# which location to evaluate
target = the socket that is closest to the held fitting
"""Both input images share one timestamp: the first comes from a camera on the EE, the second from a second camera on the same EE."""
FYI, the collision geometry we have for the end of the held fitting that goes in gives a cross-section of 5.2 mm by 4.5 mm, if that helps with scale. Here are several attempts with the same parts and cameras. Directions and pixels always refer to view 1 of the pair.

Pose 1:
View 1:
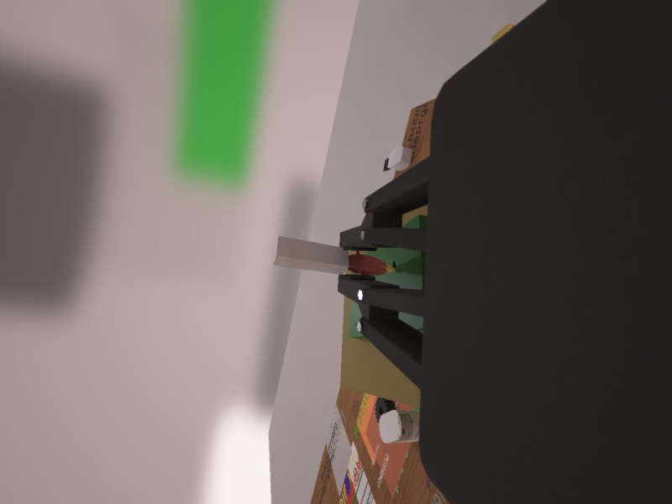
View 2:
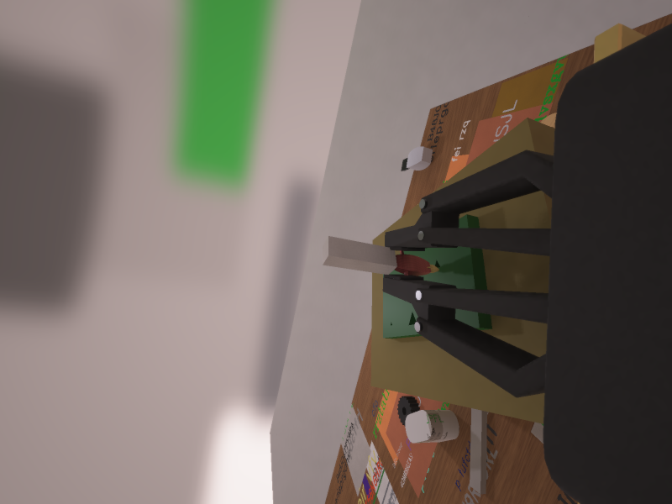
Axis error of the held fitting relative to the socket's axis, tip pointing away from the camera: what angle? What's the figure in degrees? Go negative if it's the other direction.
0

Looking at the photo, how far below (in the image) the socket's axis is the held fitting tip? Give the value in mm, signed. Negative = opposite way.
2.7

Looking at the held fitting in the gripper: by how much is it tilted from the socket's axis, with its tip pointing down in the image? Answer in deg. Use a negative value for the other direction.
0
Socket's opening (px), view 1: x=393, y=265
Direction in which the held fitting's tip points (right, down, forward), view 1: [0.94, 0.16, 0.30]
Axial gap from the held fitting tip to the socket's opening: 0.1 mm

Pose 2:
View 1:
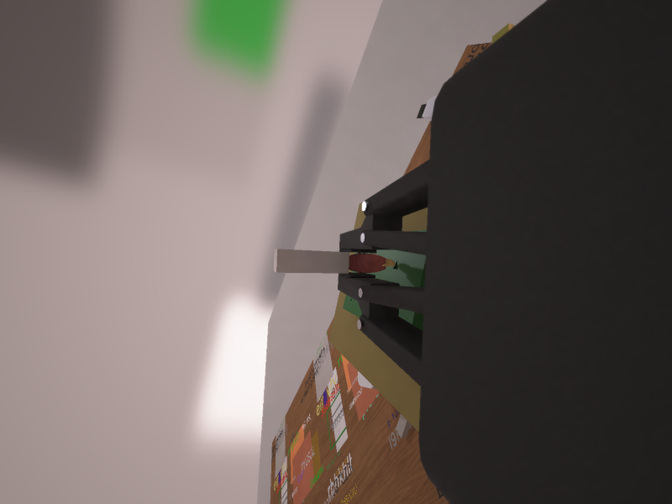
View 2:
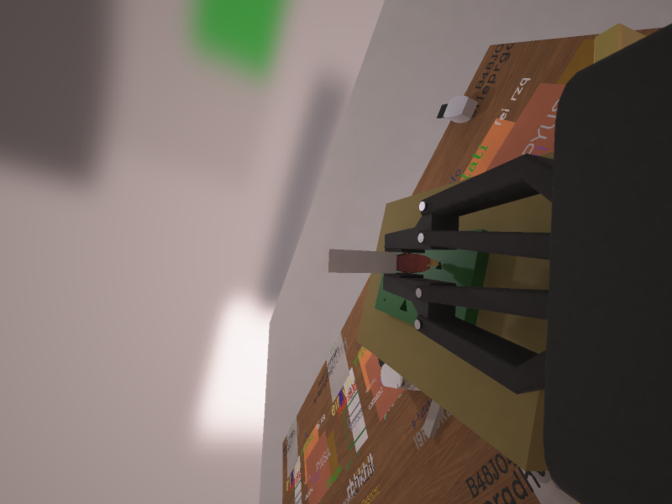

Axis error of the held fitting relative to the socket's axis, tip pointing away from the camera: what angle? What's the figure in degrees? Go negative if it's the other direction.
2

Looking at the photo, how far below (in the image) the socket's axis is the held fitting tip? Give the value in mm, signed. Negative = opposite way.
-1.3

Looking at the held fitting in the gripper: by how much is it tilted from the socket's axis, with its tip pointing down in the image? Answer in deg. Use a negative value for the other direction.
-11
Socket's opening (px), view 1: x=395, y=266
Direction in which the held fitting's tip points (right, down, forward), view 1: [0.94, 0.04, 0.34]
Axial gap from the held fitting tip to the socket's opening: 1.4 mm

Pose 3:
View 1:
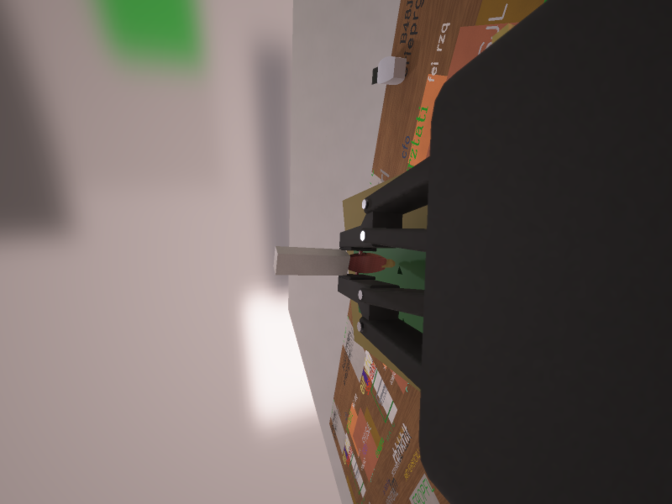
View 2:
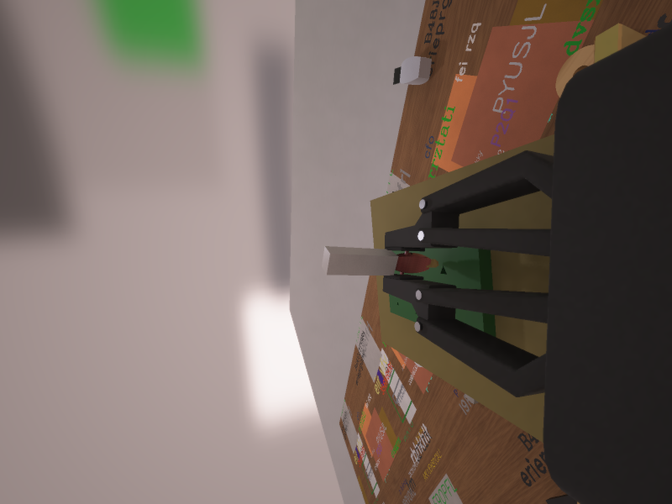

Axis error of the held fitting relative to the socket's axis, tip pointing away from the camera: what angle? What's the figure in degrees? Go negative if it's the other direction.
1

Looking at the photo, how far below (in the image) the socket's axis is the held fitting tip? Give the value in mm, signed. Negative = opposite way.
-5.0

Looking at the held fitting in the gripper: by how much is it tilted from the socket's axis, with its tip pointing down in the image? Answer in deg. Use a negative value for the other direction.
8
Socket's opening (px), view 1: x=399, y=271
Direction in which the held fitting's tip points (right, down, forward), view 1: [0.94, 0.04, 0.34]
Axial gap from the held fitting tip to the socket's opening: 1.6 mm

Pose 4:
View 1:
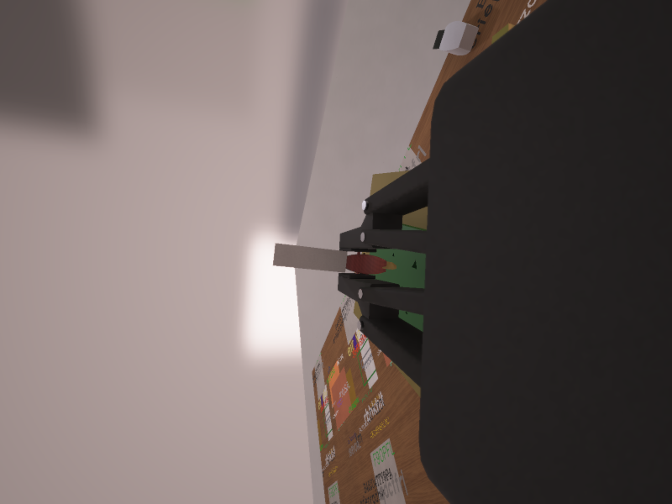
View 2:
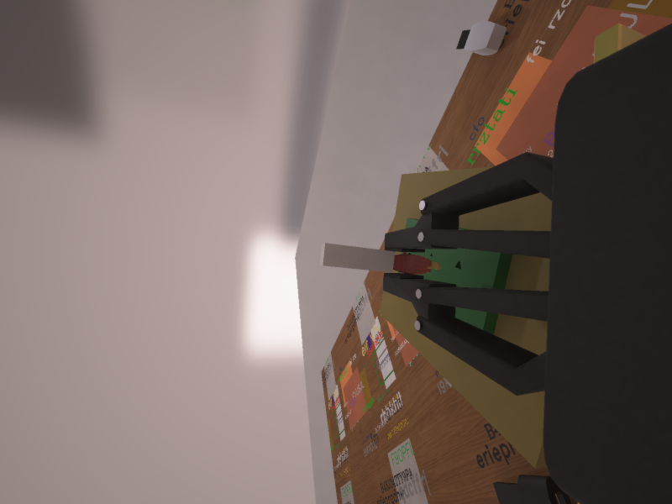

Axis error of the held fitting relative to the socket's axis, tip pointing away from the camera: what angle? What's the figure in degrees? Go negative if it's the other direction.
-5

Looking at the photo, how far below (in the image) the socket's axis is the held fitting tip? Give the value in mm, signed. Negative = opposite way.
2.0

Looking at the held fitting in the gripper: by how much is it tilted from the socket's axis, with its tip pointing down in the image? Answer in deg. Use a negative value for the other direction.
3
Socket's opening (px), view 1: x=414, y=265
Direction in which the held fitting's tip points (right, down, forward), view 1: [0.97, 0.11, 0.22]
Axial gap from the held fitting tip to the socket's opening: 11.9 mm

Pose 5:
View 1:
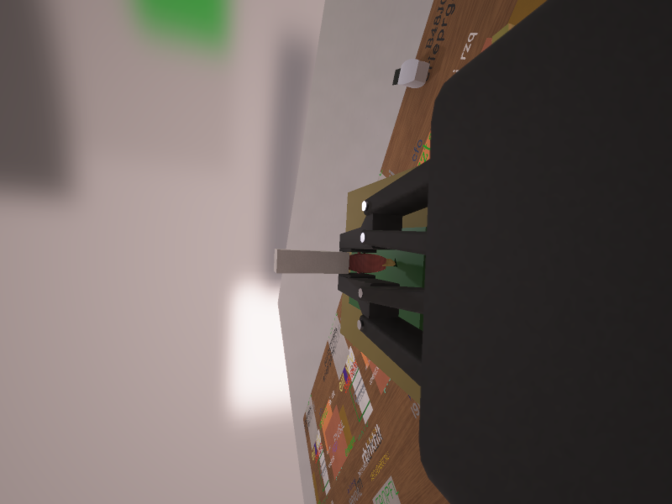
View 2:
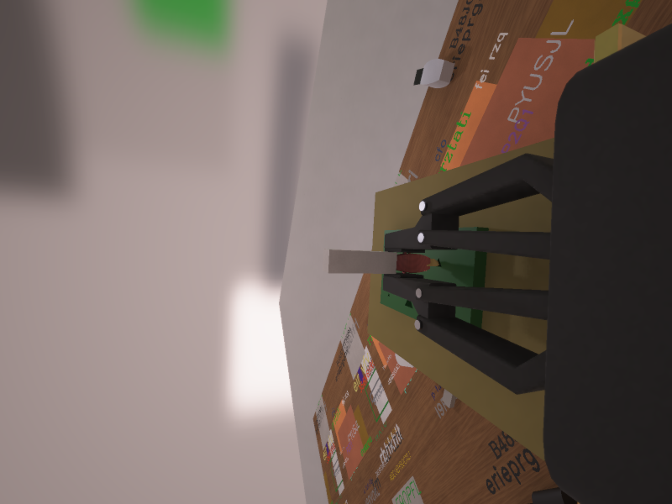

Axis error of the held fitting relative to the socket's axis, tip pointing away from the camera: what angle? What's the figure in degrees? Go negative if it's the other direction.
0

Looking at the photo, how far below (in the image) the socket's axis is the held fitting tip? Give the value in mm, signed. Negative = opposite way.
0.0

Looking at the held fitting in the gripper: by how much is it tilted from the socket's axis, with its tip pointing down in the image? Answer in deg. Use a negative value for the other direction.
0
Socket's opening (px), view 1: x=394, y=263
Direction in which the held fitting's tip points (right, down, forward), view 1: [0.94, 0.04, 0.34]
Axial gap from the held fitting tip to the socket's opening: 0.2 mm

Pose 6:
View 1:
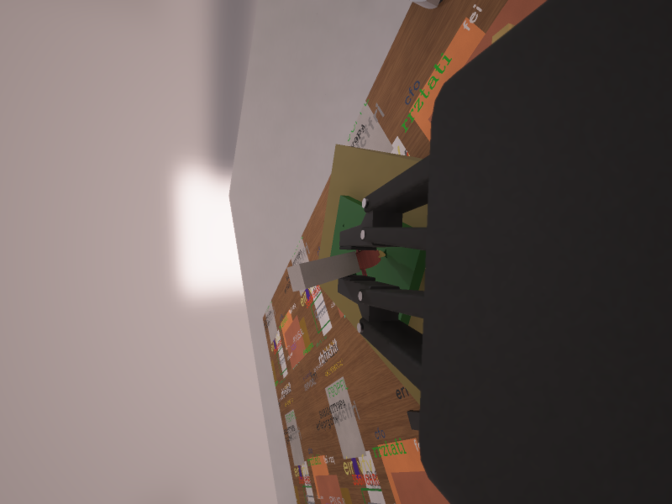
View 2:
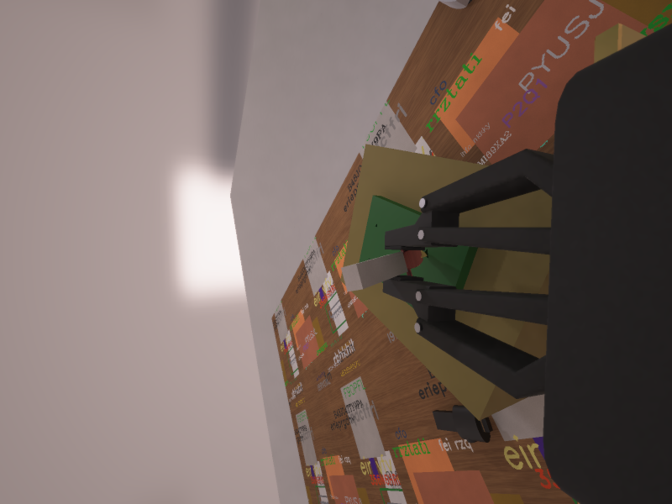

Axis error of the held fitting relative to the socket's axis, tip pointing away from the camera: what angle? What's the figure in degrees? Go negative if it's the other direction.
16

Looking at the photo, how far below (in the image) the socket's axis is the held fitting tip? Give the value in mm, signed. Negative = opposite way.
0.1

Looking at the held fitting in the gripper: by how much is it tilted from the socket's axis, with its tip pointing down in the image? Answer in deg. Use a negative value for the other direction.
-8
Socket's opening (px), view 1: x=384, y=253
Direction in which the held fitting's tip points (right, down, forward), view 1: [0.69, -0.16, 0.71]
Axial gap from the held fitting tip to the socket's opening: 0.5 mm
